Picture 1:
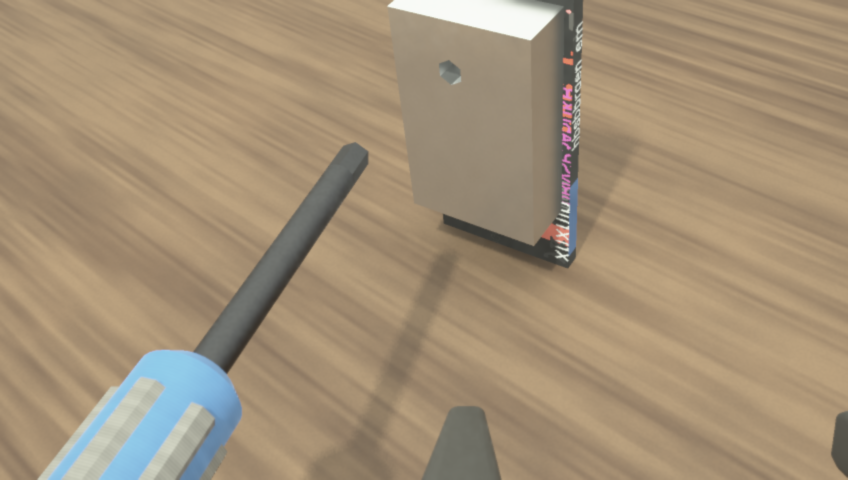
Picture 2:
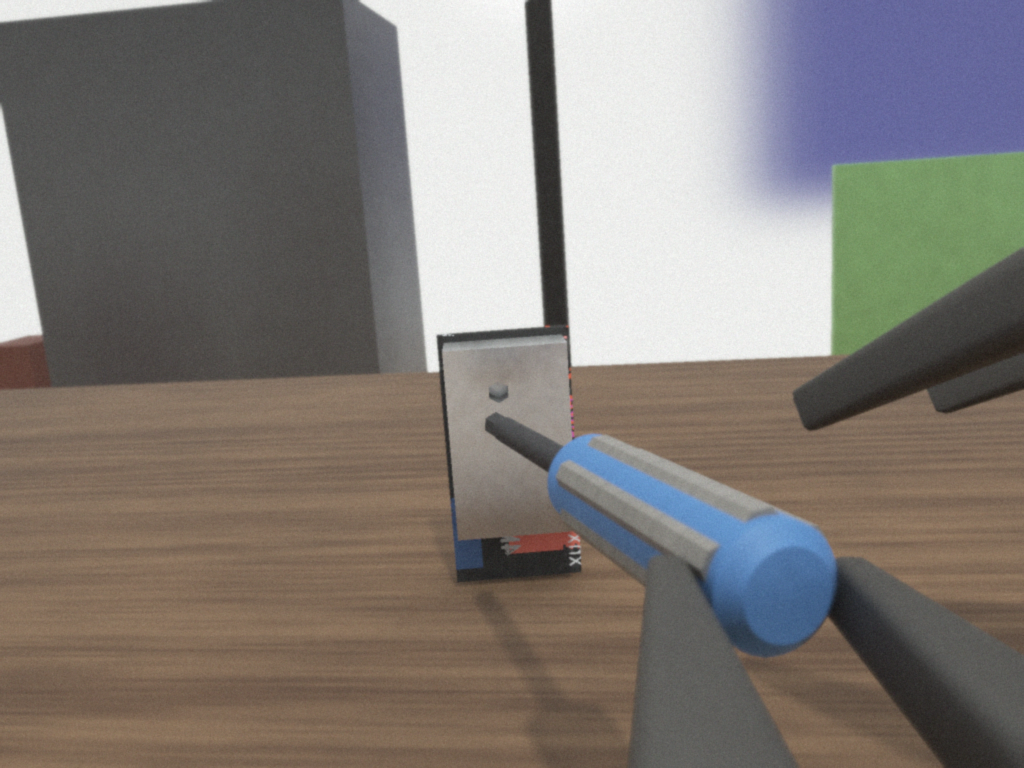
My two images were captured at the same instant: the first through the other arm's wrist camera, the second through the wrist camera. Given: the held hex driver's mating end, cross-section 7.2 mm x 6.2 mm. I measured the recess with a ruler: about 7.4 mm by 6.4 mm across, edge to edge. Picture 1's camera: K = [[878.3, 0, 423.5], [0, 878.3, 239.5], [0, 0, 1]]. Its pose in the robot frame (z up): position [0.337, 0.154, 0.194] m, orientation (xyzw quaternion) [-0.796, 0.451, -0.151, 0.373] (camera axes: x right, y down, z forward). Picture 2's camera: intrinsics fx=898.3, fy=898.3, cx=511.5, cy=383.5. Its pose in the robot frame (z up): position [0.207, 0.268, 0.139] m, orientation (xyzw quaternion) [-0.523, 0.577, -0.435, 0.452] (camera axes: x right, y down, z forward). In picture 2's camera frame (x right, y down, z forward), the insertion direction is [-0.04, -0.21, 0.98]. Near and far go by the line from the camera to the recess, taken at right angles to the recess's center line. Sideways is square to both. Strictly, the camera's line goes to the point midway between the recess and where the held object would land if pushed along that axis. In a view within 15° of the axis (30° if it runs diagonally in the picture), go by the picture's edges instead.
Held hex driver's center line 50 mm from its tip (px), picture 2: (552, 457)
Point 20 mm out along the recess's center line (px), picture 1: (406, 113)

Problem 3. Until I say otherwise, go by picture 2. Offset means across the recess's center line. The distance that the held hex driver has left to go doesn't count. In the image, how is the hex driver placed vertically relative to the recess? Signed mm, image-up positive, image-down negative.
-0.9 mm

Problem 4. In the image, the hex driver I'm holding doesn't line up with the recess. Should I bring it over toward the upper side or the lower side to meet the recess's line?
upper
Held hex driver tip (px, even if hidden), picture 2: (495, 423)
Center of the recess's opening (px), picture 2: (498, 392)
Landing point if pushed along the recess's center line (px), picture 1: (443, 73)
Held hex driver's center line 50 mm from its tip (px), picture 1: (257, 295)
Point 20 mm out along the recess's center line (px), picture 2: (500, 406)

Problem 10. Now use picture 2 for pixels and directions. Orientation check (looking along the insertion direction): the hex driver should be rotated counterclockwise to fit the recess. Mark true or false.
True

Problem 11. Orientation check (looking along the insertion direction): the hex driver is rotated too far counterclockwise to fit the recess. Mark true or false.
False
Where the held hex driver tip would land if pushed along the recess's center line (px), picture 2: (492, 394)
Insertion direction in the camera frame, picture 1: [0.55, -0.61, 0.58]
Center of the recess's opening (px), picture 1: (450, 72)

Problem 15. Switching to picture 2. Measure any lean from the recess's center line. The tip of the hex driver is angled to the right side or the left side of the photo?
It is angled to the left side.

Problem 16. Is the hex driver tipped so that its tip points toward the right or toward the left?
Its tip points toward the left.

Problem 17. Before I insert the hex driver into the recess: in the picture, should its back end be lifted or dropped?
Dropped

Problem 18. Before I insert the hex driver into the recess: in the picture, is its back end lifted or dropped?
Lifted
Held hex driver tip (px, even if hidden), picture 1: (356, 153)
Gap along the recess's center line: 37.6 mm

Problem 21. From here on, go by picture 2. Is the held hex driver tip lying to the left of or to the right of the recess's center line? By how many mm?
Left, 2.1 mm
